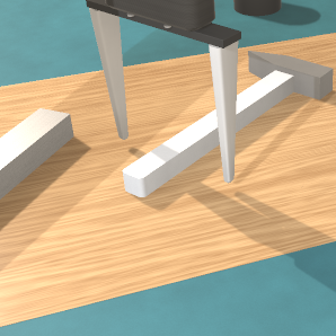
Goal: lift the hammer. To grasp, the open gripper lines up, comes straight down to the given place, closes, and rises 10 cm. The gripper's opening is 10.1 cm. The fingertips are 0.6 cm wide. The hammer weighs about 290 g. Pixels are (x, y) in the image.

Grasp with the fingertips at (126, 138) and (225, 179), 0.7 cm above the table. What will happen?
It swings in the fingers, since they grip too far from its center of mass.
